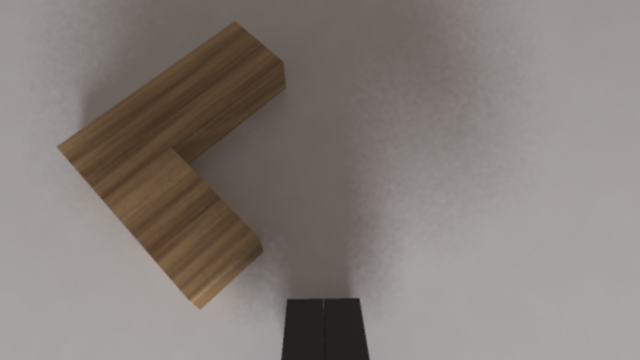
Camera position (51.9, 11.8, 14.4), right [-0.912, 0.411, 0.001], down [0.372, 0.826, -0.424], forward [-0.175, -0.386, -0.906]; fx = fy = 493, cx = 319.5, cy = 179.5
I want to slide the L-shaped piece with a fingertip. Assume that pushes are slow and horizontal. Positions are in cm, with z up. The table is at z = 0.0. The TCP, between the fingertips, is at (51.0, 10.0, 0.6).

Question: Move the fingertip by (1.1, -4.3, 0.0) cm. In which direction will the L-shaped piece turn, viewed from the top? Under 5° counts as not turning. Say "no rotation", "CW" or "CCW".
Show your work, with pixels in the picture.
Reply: The push goes from (323, 326) to (229, 206).
In the picture, it goes mostly up.
The center of mass is at (182, 152).
The push's line passes through the center of mass.
Pushing up, through the center of mass, slides it with almost no turn.
Answer: no rotation
